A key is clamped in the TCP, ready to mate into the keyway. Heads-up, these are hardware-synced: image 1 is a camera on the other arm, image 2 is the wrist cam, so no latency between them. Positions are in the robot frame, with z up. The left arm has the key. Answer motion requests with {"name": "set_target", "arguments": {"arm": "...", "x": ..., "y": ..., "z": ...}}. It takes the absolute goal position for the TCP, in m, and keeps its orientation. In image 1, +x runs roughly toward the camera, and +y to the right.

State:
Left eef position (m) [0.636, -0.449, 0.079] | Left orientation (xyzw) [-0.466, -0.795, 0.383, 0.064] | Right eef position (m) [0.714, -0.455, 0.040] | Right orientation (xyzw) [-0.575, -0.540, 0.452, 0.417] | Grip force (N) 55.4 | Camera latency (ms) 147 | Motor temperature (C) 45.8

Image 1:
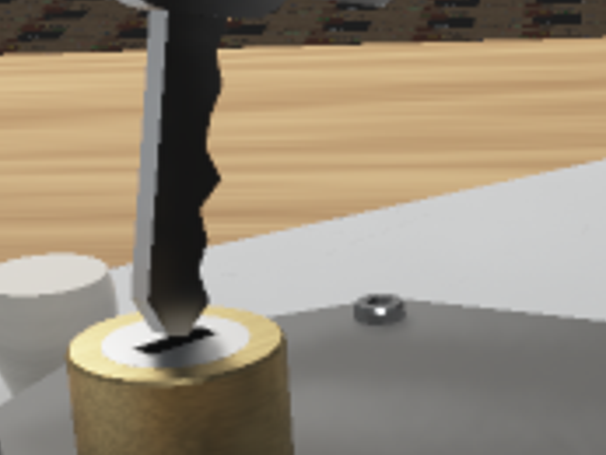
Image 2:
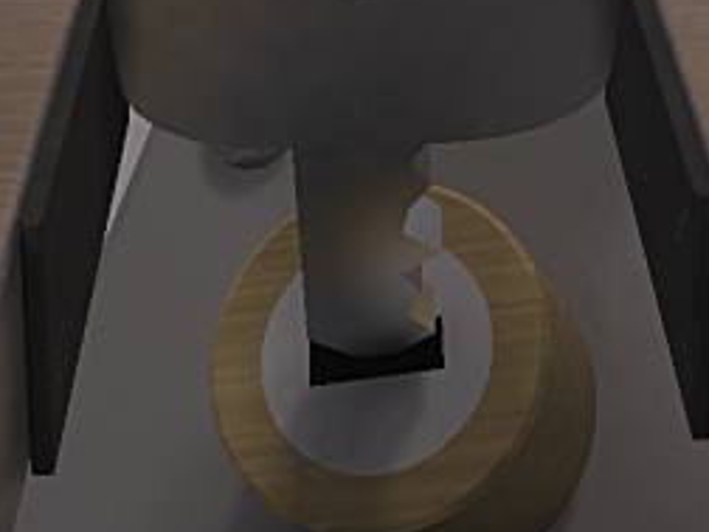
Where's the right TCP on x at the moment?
0.714

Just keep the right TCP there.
{"name": "set_target", "arguments": {"arm": "right", "x": 0.714, "y": -0.455, "z": 0.040}}

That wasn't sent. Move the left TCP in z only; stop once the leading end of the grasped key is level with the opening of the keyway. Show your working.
Now at [0.636, -0.449, 0.079]
Move by [0.000, 0.000, -0.001]
x: 0.636 + 0.000 = 0.636
y: -0.449 + 0.000 = -0.449
z: 0.079 - 0.001 = 0.078
Answer: {"name": "set_target", "arguments": {"arm": "left", "x": 0.636, "y": -0.449, "z": 0.078}}

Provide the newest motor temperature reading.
45.8 C
